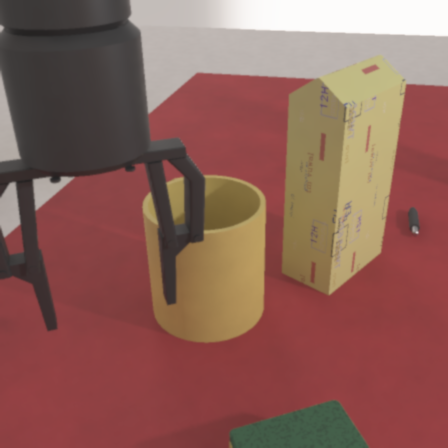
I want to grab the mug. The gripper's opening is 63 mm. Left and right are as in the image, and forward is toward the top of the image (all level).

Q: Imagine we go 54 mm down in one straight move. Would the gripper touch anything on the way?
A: No
